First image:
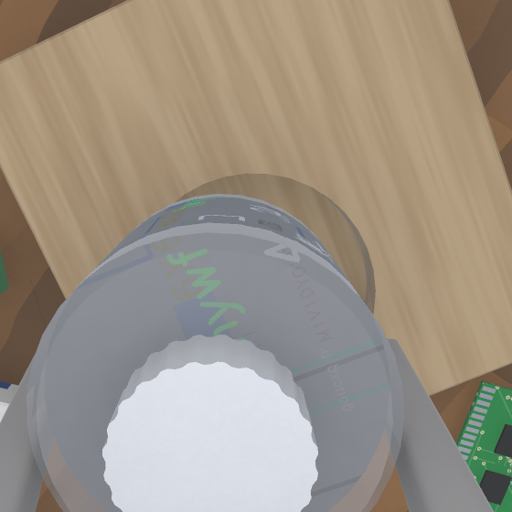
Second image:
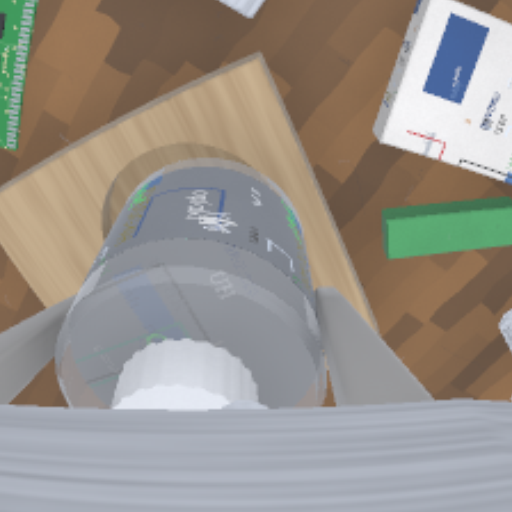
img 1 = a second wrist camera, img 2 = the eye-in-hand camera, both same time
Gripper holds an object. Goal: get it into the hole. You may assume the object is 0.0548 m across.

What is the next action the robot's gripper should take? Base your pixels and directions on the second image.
Shift the object 0.67 cm left and 0.39 cm away from the camera. Then guide it straight in.
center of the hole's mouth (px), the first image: (252,298)
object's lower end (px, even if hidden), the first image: (221,316)
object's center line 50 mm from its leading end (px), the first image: (215,397)
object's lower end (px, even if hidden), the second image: (209,245)
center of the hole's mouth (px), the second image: (190,232)
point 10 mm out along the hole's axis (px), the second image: (185,247)
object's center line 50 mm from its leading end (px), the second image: (192,356)
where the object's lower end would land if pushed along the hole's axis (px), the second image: (213,227)
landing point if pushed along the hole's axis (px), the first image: (221,305)
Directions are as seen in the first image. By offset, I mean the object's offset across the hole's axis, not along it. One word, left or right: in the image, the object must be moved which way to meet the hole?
right
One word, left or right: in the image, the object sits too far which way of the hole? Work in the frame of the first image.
left
